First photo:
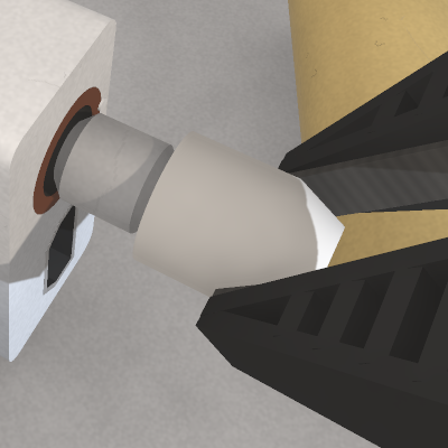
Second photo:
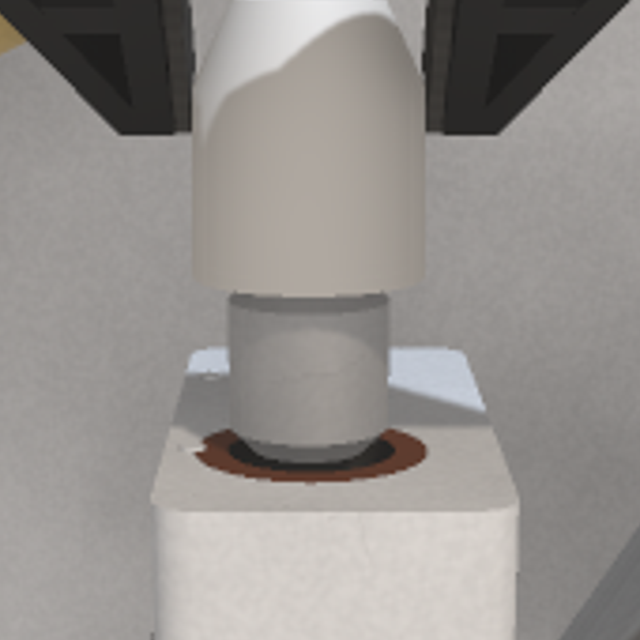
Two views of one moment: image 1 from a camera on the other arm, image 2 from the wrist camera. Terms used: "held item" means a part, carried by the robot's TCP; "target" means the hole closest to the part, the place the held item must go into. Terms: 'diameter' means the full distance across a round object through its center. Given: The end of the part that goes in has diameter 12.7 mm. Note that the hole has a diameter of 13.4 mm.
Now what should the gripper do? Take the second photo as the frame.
It's lined up and straight, so guide it straight in.

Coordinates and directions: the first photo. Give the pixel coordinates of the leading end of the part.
(69, 150)

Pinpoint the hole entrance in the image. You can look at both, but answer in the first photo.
(67, 150)

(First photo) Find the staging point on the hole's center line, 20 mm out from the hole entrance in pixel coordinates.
(205, 216)

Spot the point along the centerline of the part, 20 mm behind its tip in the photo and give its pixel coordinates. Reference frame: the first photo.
(207, 215)

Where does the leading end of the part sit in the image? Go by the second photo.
(308, 447)

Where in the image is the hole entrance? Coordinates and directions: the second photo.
(311, 449)

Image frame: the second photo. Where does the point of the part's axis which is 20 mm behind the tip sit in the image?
(308, 199)

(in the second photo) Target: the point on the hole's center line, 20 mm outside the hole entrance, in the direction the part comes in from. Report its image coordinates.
(311, 201)

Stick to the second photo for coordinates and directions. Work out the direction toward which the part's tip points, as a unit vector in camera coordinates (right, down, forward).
[0.00, 0.98, 0.20]

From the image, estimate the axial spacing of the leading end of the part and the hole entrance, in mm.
0.2

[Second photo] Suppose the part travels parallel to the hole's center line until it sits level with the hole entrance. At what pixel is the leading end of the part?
(308, 449)

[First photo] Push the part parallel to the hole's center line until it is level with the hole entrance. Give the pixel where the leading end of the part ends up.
(68, 150)
